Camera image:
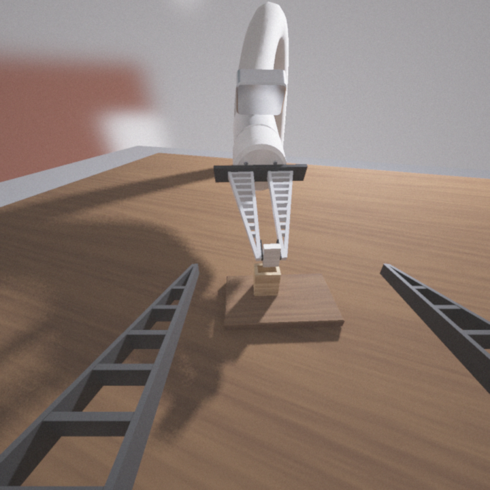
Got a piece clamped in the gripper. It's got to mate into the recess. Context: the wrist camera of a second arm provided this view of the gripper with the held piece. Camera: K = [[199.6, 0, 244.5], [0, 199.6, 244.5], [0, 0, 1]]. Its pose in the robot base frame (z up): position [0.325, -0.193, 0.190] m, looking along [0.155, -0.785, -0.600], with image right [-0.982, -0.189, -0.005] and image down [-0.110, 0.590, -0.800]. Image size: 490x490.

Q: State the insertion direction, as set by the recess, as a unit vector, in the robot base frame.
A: [0.00, 0.00, -1.00]

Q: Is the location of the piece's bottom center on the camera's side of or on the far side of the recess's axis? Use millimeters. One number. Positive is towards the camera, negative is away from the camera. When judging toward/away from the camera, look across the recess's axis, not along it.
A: +1

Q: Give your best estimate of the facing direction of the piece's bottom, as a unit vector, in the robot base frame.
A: [0.00, 0.00, -1.00]

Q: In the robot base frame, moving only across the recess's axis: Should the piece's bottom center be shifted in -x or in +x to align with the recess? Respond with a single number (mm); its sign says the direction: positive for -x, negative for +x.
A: -3

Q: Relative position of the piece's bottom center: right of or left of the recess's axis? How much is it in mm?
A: Right, 3 mm
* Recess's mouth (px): (267, 268)
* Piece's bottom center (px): (270, 264)
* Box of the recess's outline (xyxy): [257, 265, 277, 272]
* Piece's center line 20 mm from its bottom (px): (272, 246)
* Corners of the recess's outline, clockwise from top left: (257, 265), (275, 265), (277, 272), (258, 272)
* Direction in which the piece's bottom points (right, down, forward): [0.01, 0.80, 0.60]
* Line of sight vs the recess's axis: 47°
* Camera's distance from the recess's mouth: 18.8 cm
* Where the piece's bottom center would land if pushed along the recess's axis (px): (269, 270)
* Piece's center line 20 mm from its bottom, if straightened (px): (272, 246)
